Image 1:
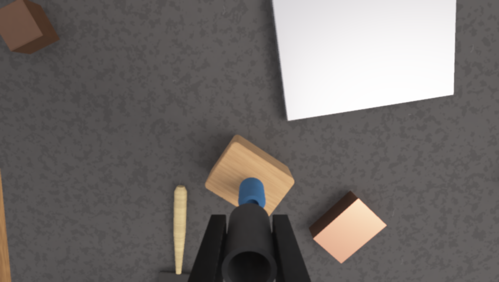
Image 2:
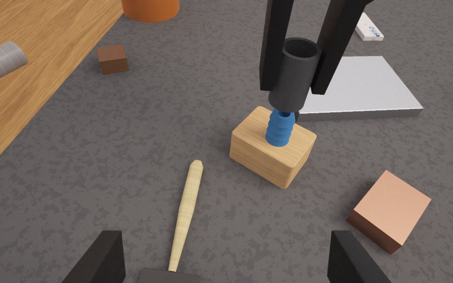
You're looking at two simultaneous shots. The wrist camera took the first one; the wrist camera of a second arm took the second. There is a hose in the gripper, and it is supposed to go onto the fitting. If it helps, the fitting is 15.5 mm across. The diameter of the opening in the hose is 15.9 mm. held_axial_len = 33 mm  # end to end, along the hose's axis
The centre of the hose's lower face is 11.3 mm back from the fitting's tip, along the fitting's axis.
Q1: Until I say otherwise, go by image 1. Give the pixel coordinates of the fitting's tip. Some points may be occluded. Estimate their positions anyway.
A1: [252, 205]

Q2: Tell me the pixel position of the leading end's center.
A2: [249, 221]

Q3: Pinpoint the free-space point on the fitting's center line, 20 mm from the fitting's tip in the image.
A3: [252, 226]

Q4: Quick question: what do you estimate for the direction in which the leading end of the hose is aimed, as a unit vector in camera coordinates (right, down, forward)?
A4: [0.00, -0.23, 0.97]

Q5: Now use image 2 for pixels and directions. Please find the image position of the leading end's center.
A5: [286, 100]

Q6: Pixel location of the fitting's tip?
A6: [284, 112]

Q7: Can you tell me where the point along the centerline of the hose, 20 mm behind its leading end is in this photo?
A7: [294, 70]

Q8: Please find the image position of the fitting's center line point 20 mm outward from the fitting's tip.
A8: [291, 85]

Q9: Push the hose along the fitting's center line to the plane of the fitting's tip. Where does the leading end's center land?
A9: [282, 115]

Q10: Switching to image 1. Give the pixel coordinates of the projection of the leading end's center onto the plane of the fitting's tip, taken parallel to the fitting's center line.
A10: [249, 210]

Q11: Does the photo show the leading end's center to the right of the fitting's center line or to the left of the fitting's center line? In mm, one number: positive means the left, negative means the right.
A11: 1.5

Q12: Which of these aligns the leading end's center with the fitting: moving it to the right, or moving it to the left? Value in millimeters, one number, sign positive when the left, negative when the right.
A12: -1.5

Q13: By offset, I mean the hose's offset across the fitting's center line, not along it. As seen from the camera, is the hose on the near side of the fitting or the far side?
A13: far
